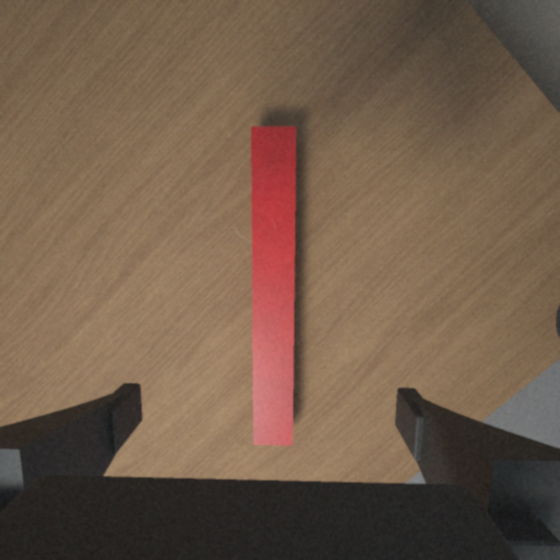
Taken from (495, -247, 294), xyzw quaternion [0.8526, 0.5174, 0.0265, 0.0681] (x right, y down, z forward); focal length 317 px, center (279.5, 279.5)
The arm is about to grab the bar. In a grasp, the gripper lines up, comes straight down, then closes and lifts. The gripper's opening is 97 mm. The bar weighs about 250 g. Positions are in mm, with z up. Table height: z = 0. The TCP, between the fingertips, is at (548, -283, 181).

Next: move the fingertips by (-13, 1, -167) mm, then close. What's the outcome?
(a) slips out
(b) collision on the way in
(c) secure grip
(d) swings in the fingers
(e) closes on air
c

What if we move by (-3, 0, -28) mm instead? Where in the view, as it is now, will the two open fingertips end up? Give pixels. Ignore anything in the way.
(165, 365) and (372, 368)

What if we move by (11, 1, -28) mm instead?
(182, 388) and (386, 392)

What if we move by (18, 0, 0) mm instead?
(166, 441) and (415, 446)

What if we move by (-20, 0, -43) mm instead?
(160, 325) and (350, 328)

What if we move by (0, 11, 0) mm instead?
(166, 390) and (422, 394)

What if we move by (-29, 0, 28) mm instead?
(46, 367) and (384, 372)

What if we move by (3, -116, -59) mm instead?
(26, 435) and (186, 438)

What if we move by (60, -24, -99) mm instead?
(219, 414) and (354, 416)
